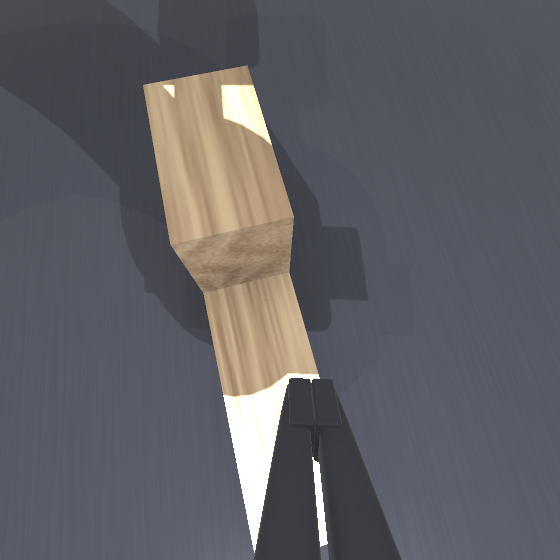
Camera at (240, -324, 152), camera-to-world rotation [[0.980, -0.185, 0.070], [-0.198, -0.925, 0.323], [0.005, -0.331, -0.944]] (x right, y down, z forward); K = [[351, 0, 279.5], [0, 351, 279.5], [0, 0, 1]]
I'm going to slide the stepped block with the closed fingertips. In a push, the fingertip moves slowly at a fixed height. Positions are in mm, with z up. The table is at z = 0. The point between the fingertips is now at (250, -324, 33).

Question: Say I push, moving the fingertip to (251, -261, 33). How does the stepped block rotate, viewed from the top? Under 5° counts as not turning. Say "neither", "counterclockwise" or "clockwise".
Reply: counterclockwise

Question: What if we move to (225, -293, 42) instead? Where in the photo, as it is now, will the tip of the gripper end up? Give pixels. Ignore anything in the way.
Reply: (213, 311)
